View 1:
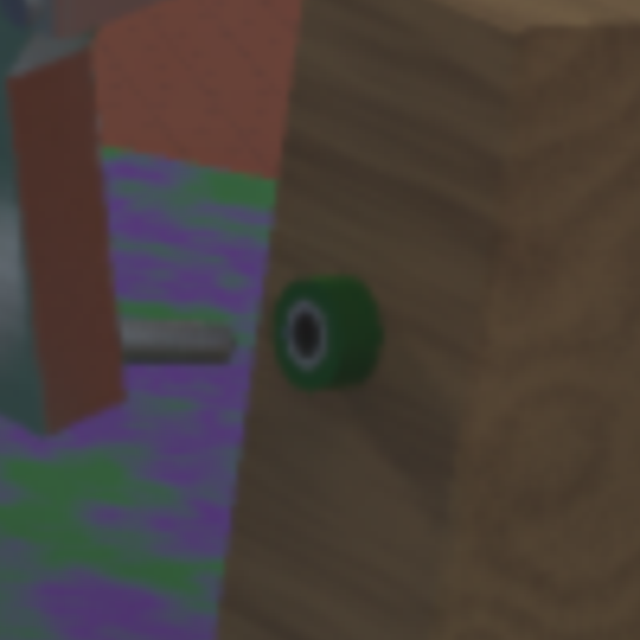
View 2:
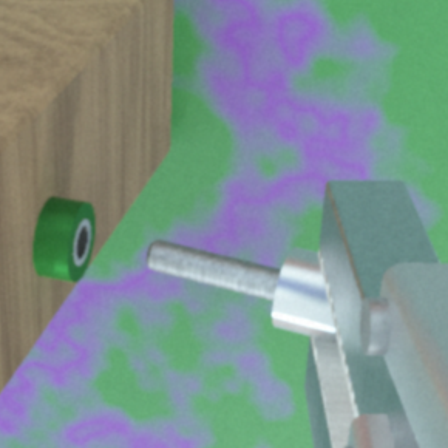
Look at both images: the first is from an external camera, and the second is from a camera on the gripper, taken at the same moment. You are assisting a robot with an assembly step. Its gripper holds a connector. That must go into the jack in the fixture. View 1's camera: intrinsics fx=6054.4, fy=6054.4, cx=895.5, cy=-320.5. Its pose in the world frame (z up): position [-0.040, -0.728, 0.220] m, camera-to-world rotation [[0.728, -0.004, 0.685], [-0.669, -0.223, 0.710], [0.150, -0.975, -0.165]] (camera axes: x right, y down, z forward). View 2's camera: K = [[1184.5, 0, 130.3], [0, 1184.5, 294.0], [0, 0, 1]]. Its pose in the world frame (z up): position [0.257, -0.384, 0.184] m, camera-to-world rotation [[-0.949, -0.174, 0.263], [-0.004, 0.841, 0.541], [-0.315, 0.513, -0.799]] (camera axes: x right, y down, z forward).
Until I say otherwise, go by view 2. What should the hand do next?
Tilt the connector's tail end 4° toward the top of the picture and 4° further from the camera, pivoting on its tip. Then guide it straight in.
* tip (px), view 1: [226, 344]
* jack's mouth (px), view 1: [306, 334]
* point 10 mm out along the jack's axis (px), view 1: [219, 343]
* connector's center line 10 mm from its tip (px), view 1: [137, 342]
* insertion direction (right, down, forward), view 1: [0.73, 0.00, 0.69]
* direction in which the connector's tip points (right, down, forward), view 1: [0.73, 0.09, 0.68]
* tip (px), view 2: [150, 253]
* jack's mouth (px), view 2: [82, 242]
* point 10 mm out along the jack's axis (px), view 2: [155, 255]
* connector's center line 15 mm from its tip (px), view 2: [262, 281]
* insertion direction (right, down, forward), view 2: [-0.95, -0.17, 0.26]
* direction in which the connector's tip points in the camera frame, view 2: [-0.92, -0.24, 0.32]
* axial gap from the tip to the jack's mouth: 9 mm
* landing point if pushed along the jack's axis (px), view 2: [82, 241]
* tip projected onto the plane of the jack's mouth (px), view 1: [306, 336]
